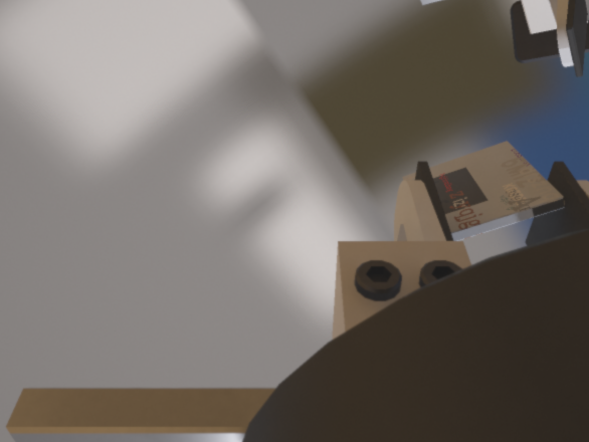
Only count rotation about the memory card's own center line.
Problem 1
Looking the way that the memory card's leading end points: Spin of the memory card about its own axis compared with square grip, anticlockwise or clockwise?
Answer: Anticlockwise
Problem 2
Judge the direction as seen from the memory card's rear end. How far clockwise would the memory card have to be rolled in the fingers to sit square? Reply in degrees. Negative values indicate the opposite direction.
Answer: 21.8
